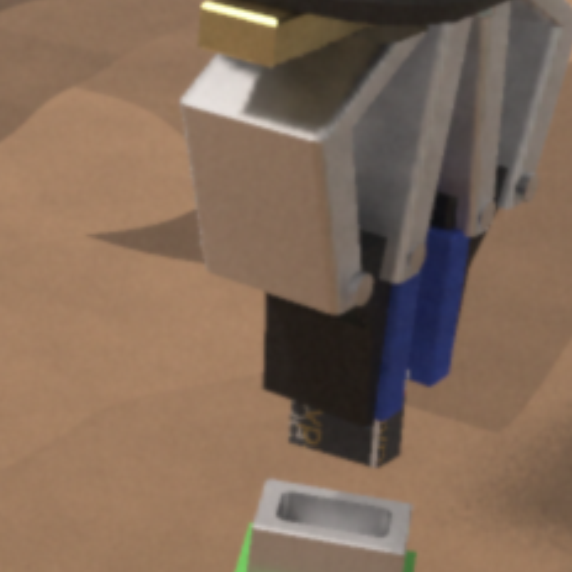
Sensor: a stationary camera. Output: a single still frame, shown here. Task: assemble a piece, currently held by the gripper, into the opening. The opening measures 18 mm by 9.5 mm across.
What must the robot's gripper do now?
Tilt the piece's top 3° right and 7° toward the camera, pivoting on its bottom. Roll it 24° counterclockwise, as seen from its top. Then guide it straight in.
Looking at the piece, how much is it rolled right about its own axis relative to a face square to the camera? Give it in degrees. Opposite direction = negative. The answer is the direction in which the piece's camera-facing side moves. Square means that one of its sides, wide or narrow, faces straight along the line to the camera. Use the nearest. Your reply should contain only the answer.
-28
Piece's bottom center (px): (343, 448)
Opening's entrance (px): (334, 514)
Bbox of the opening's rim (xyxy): [274, 489, 392, 539]
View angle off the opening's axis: 59°
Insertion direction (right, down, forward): [-0.07, 0.89, 0.46]
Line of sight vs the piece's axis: 68°
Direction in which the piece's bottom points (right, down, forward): [-0.04, 0.94, 0.34]
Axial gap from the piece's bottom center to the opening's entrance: 12.2 mm
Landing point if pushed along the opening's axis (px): (333, 514)
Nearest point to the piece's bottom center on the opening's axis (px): (344, 448)
